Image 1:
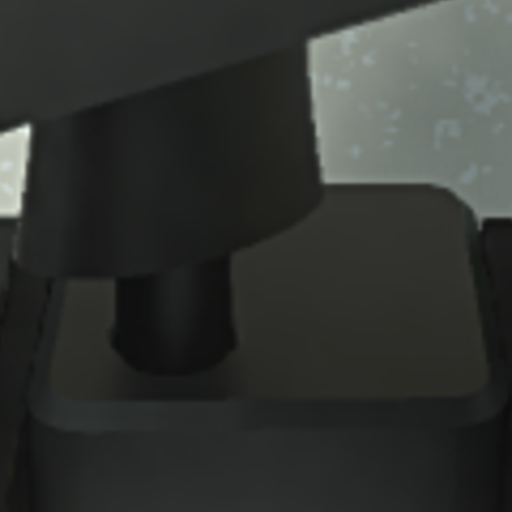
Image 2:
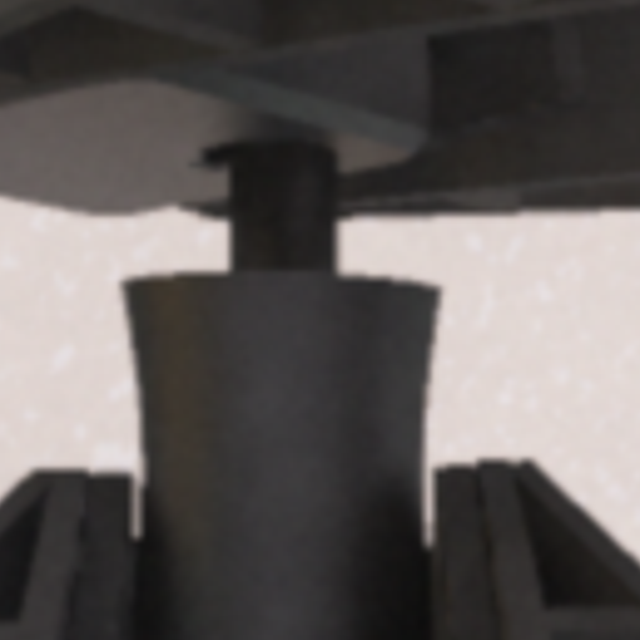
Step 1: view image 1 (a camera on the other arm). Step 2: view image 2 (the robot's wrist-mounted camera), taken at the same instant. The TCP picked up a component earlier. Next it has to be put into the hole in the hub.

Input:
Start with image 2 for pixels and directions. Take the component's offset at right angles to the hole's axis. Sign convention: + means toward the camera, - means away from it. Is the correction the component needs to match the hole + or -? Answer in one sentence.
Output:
The correction is -.
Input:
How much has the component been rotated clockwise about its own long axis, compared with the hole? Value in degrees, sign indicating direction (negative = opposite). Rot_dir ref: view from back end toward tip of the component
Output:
-34
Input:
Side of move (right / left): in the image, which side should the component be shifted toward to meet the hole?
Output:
Left
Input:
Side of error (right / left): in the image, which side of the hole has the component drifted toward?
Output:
Right
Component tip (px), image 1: (175, 347)
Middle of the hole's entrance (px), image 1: (175, 333)
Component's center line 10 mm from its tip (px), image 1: (175, 172)
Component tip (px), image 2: (283, 153)
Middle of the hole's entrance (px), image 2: (260, 155)
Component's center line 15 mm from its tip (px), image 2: (284, 432)
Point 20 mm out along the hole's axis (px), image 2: (261, 528)
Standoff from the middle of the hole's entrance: 0.1 mm
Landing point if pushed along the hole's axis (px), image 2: (283, 150)
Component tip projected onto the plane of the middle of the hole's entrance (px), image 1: (175, 349)
